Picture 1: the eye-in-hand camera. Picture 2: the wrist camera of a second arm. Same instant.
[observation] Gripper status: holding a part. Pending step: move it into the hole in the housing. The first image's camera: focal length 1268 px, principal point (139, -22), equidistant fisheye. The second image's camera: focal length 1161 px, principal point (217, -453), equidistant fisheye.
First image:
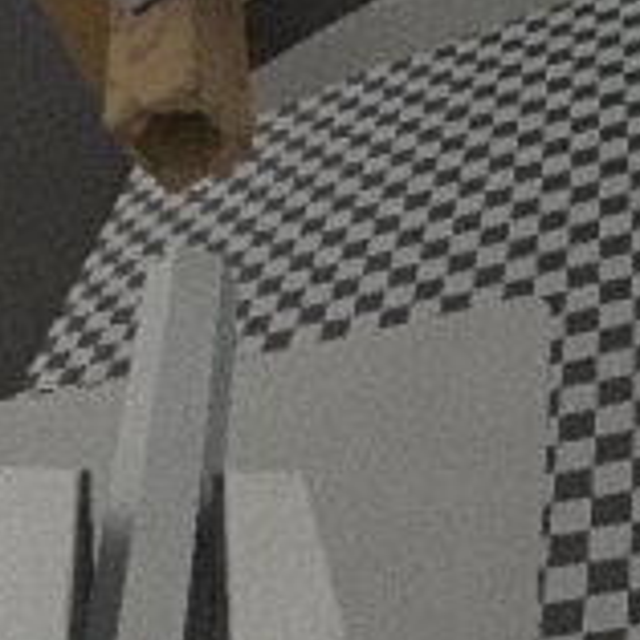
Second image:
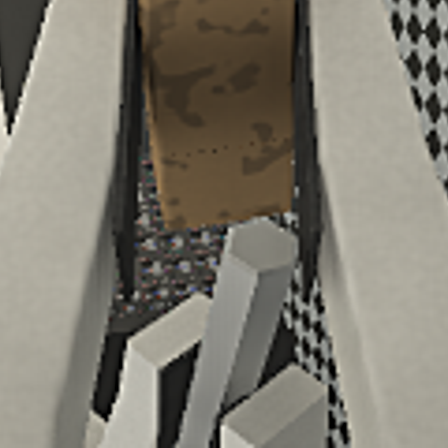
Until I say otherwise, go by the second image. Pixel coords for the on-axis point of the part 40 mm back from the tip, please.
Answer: (212, 422)
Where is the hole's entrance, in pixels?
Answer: (219, 182)
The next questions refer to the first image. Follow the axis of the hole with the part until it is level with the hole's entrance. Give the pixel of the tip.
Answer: (191, 174)
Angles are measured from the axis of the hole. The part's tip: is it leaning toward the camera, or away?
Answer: away
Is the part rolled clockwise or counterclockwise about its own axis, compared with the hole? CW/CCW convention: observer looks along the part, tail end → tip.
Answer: clockwise
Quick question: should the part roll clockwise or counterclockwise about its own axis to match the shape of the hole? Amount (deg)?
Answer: counterclockwise, 12 degrees
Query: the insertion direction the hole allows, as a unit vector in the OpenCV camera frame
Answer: [0.02, -0.57, 0.82]
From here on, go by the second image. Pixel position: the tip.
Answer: (262, 244)
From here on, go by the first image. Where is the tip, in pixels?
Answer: (193, 277)
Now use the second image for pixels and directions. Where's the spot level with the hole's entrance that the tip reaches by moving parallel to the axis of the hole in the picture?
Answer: (262, 164)
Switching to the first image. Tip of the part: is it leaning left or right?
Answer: Right.
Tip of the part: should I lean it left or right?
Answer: Left.
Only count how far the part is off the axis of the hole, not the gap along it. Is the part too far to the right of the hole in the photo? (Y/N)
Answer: Y
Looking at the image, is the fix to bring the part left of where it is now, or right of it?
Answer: The fix is to bring it left.
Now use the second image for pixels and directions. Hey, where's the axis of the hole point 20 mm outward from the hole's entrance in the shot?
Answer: (225, 296)
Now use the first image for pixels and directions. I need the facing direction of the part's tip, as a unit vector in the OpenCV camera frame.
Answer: [0.11, -0.45, 0.88]
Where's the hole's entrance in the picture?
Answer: (179, 142)
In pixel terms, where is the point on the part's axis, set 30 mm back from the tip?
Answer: (158, 543)
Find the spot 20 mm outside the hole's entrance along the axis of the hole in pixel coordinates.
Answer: (180, 302)
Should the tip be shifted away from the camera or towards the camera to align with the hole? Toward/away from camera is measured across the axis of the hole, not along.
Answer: towards
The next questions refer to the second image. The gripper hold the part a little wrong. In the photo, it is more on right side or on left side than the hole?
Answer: Right side
